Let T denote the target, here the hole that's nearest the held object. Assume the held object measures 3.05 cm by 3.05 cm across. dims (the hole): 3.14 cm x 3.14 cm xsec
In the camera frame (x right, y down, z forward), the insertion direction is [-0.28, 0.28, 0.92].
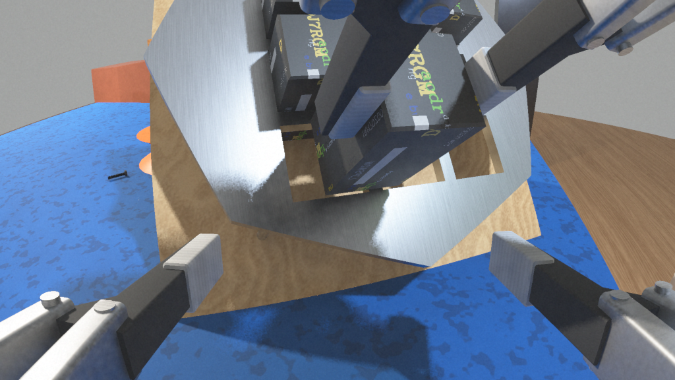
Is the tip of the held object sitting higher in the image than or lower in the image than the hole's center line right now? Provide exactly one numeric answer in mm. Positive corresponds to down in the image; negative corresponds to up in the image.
-1.6
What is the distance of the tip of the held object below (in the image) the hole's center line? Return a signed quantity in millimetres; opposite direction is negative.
-1.6
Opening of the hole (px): [324, 158]
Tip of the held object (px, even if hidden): [354, 153]
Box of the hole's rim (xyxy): [279, 120, 369, 202]
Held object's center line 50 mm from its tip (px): [410, 91]
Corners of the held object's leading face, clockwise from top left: [312, 123], [378, 119], [394, 184], [326, 193]
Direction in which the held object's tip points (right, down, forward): [-0.27, 0.28, 0.92]
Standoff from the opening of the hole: 4.3 mm
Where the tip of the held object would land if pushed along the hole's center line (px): [350, 157]
